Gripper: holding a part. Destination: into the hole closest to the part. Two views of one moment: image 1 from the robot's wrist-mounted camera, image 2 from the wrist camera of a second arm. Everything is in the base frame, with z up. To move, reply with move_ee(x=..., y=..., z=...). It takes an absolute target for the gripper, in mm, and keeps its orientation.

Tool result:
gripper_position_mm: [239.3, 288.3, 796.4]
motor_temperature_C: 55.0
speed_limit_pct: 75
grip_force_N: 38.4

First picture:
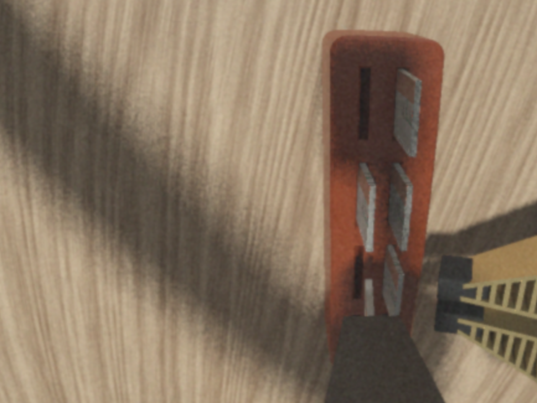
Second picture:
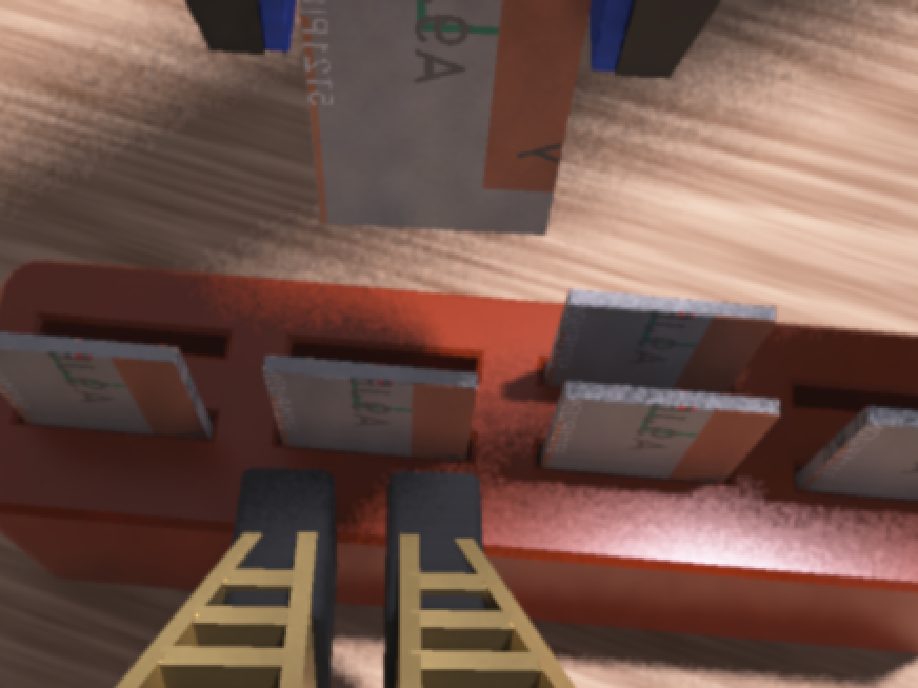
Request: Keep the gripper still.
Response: move_ee(x=239.3, y=288.3, z=796.4)
